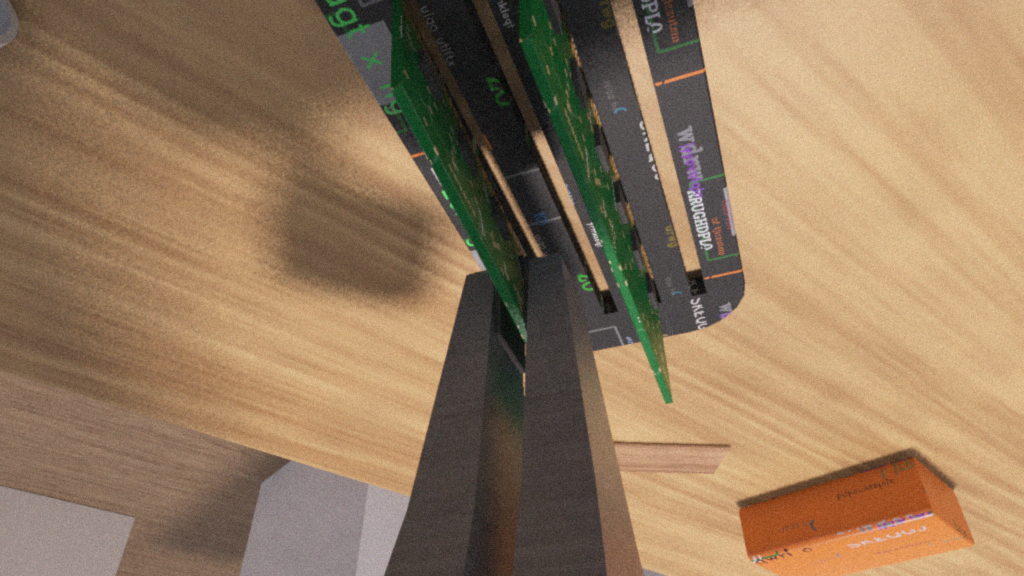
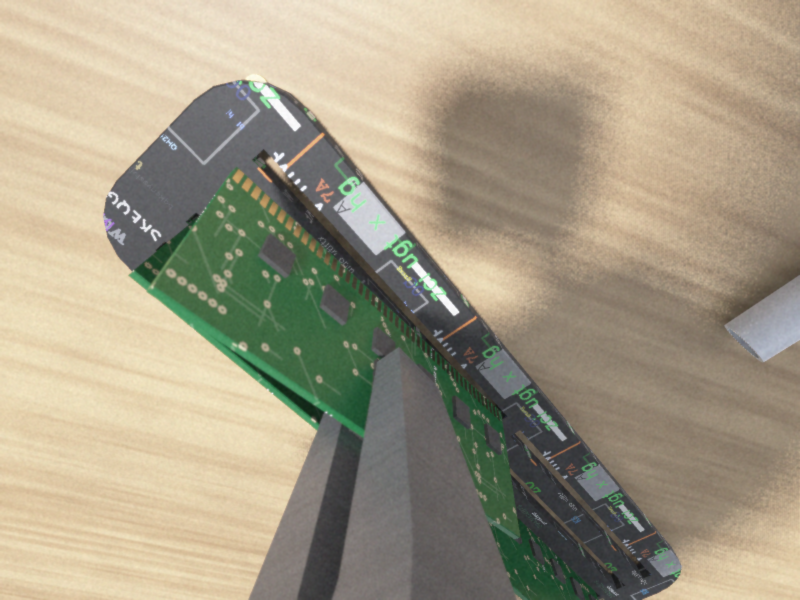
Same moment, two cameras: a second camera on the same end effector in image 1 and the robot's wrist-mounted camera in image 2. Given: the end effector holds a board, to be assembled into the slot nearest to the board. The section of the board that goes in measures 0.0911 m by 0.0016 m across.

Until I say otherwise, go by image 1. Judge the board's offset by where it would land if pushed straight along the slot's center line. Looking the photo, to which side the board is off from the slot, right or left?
Right
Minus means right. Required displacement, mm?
0.6 mm
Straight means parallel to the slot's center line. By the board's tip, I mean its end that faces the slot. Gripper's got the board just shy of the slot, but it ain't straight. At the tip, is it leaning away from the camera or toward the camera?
Away
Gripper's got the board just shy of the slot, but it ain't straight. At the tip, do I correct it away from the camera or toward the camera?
Toward
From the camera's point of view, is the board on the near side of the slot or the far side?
The far side.
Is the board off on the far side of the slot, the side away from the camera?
Yes
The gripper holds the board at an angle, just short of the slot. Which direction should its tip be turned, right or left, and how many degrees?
Right, 7 degrees
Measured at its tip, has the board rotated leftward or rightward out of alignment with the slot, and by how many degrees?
Leftward, 7°
